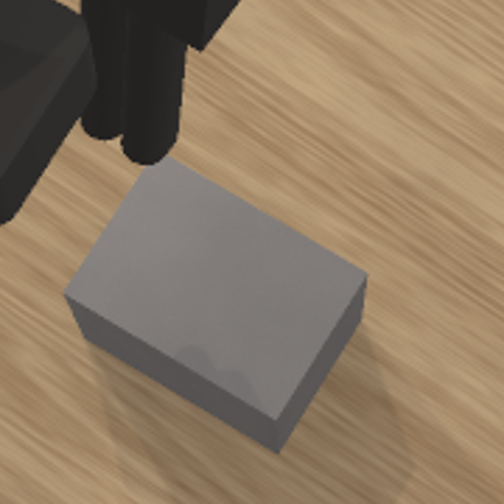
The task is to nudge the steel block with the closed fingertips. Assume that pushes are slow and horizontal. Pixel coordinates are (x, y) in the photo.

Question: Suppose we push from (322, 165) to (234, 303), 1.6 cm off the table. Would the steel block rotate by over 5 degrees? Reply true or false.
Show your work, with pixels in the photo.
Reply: In the photo, it goes mostly down.
The center of mass is at (219, 307). Projected to the push's height, it's at (221, 317).
The push's line passes through the center of mass.
Pushing down, through the center of mass, slides it with almost no turn.
Answer: false
